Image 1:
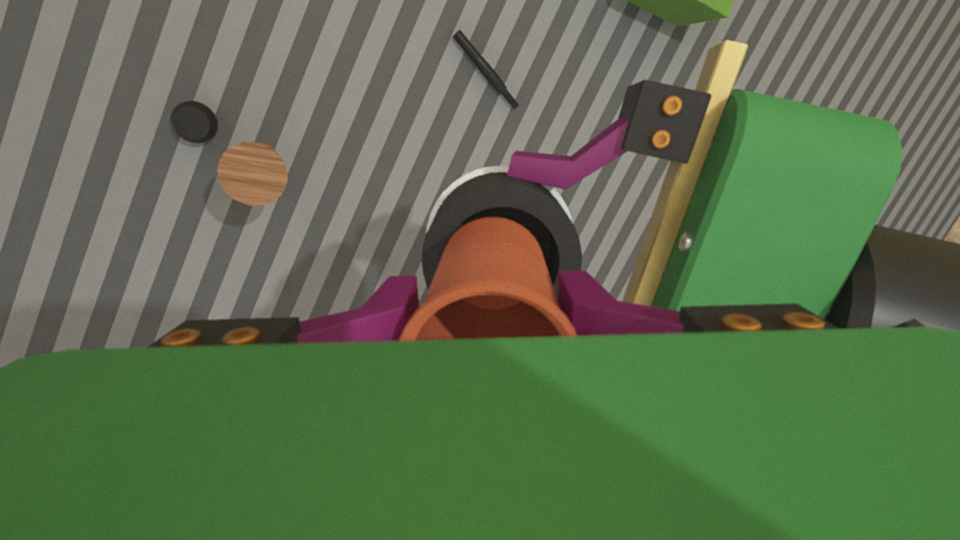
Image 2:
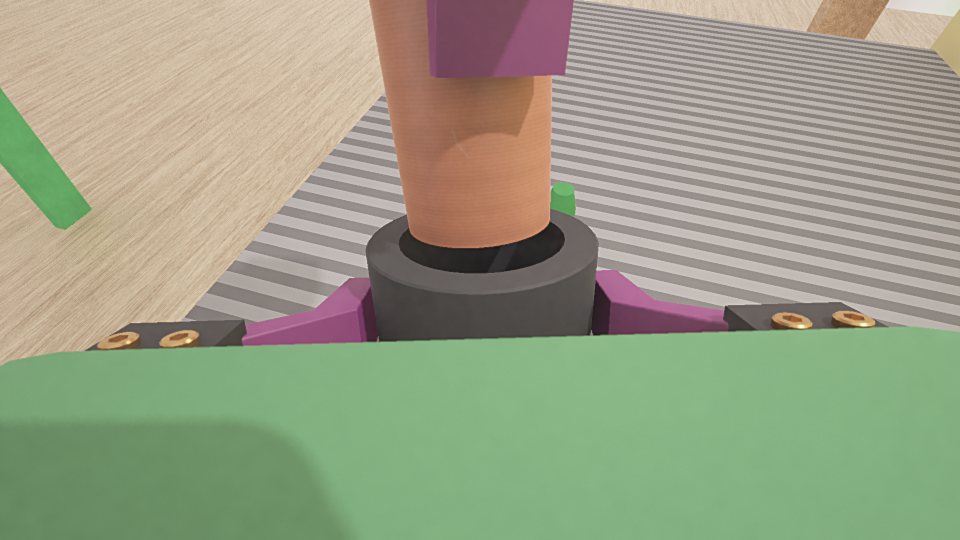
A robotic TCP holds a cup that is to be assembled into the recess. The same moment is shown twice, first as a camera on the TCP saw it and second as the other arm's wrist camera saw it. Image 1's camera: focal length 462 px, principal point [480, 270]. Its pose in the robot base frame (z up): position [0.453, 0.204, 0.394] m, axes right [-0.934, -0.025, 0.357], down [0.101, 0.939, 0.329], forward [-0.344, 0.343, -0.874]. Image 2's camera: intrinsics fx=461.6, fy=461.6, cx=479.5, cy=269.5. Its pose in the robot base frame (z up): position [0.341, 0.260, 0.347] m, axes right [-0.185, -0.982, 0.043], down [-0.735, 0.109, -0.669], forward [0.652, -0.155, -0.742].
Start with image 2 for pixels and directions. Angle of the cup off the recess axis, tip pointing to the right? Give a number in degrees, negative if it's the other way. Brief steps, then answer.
Tip at [479, 220]
20 mm back along its center line: [470, 112]
If it were straight, that would be at [475, 112]
The difference has a component of 5.2 px to the left
At about 5.71 px/mm, that's 5.2 / 5.71 = 0.9 mm
Its back end leans asin(0.9 / 20) = 3° that way, so its tip points to the right
Final answer: 3

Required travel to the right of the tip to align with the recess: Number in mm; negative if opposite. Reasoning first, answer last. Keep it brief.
Tip at [479, 220], recess at [481, 236]
Gap along the axis ≈ 2.4 mm
Pushed straight in, it lands at [479, 231]
Its miss has a component of 1.7 px to the left
Scale that way ≈ 5.15 px/mm
Offset = 1.7 / 5.15 = 0.3 mm
Final answer: 0.3

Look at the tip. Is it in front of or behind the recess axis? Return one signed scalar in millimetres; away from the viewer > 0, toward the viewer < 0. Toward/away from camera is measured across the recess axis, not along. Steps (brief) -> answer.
Image 2: tip at [479, 220], recess at [481, 236]
Image 1: tip at [492, 266], recess at [501, 263]
Let g be the gap along the axis, d the offset away from image 2's camera, and s the offset to the right in image 2
s ≈ -0.3 mm
In image 2 it looks 3.1 mm out along the axis: 0.93 g + 0.38 d = 3.1
In image 1 it looks -2.4 mm across the axis (right is positive): -0.96 d + 0.29 s = -2.4
Solving: g = 2.3 mm, d = 2.4 mm
Final answer: 2.4

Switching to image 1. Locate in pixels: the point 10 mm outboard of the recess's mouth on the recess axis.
[502, 276]

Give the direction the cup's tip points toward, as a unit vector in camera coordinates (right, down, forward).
[0.04, -0.38, 0.92]

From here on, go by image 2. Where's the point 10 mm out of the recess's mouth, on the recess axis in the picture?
[480, 185]

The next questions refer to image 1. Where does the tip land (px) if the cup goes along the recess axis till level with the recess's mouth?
[492, 263]

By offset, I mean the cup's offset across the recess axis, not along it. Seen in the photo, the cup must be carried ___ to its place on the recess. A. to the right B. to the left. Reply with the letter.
A
